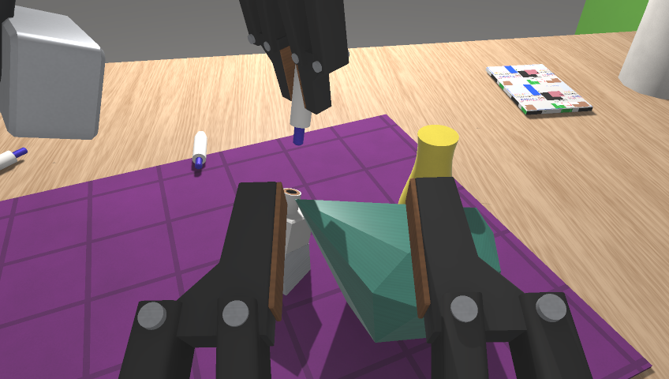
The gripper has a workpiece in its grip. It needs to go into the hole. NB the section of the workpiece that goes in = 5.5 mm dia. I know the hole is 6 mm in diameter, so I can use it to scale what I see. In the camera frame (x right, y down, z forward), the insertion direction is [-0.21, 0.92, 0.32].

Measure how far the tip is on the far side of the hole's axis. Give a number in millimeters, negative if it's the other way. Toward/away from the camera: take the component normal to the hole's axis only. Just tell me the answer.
+1.0
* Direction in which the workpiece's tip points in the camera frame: [-0.14, 0.87, 0.47]
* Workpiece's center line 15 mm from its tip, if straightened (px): (303, 116)
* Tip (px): (297, 144)

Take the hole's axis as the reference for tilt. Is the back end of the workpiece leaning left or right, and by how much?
Left, 4°

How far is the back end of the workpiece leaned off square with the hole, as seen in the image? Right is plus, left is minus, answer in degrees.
-4°
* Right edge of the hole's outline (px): (296, 192)
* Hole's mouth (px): (291, 191)
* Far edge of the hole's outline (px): (291, 190)
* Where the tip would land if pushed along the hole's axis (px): (288, 190)
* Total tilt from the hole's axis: 10°
